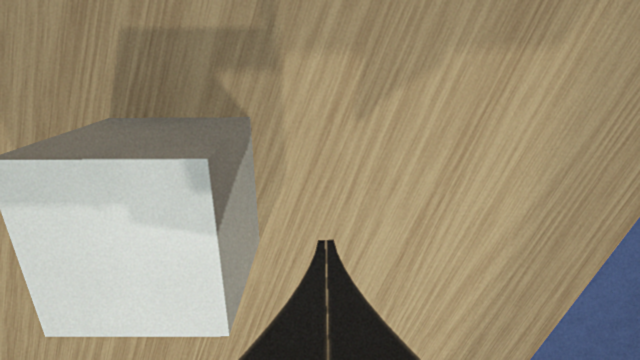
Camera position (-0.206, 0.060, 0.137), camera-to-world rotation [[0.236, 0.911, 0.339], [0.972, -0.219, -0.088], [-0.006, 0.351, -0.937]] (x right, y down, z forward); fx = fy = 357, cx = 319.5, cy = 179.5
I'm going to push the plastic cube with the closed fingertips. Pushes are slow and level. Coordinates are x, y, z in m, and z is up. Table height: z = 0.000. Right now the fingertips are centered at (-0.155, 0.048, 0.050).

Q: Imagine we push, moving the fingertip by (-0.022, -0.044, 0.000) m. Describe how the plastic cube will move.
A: It slides, and turns counterclockwise by about 15° (seen from above).
